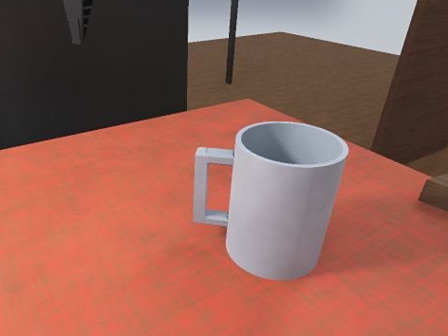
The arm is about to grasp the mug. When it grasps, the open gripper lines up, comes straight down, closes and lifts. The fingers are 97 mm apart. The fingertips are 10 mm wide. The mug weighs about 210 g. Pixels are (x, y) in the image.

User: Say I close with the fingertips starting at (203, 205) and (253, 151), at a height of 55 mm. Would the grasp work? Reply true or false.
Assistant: true
